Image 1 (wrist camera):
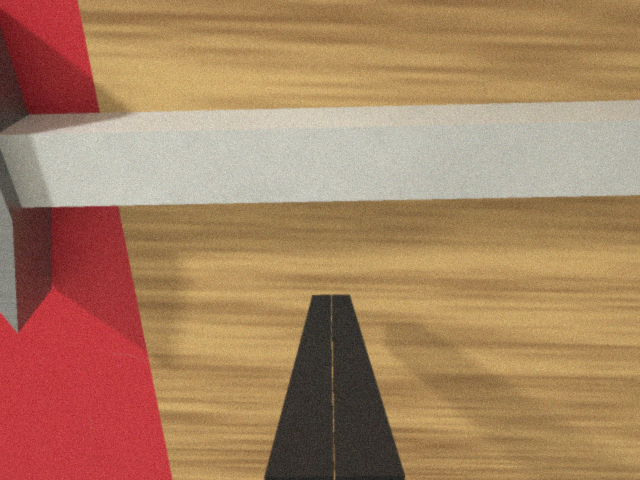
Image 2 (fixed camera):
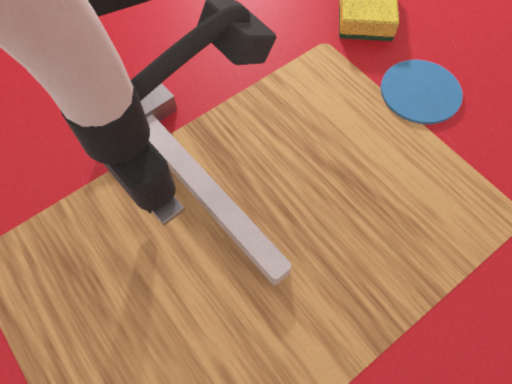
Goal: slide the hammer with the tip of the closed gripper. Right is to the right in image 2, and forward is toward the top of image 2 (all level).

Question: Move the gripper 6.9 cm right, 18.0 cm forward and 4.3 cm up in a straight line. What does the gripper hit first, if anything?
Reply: Nothing
